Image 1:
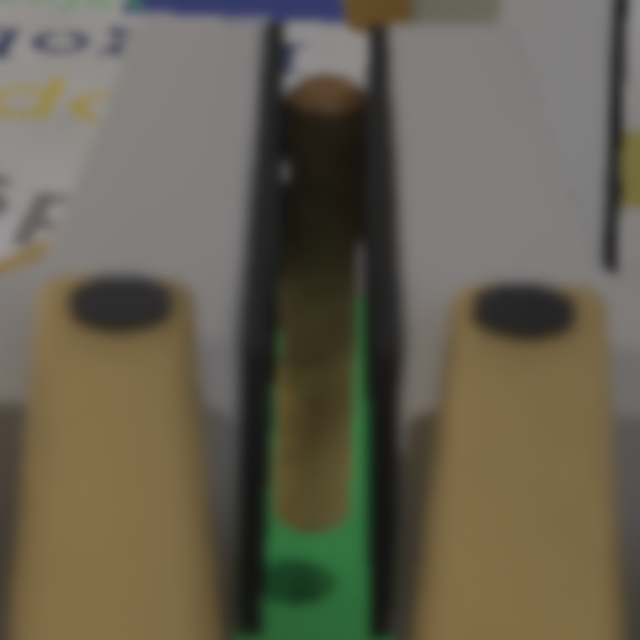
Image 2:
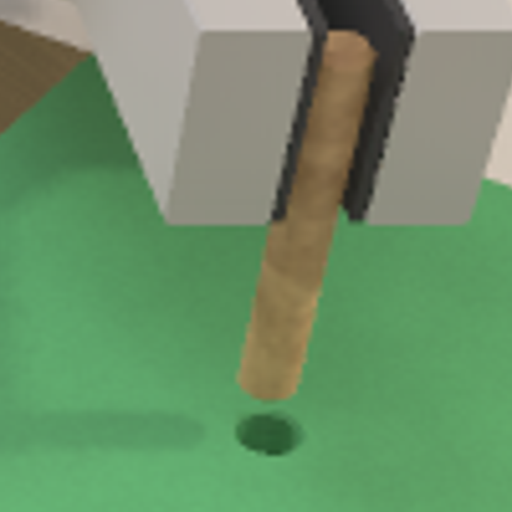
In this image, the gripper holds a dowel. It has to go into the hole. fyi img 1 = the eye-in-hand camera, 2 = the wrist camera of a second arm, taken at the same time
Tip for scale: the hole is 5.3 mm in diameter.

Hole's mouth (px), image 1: (294,577)
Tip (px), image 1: (311,519)
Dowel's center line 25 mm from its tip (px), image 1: (324,161)
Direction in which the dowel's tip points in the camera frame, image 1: [-0.03, 0.92, 0.39]
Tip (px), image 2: (266,389)
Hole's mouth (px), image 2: (267,431)
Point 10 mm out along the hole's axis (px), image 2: (293,330)
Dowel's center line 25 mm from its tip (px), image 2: (329,107)
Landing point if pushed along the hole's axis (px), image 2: (255,431)
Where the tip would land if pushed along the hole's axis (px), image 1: (310,577)

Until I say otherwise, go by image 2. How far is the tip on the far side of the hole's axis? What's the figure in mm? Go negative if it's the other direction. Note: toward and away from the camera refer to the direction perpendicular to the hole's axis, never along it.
0

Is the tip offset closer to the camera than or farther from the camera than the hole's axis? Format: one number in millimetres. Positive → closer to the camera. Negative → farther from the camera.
0

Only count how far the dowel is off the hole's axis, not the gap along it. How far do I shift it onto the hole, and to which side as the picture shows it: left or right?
1 mm to the right

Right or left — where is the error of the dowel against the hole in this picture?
Left

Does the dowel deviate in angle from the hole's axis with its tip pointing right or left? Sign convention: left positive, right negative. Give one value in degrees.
-1.0

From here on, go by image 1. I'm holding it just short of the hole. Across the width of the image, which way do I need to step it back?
To the left.

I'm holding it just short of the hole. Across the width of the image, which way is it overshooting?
To the right.
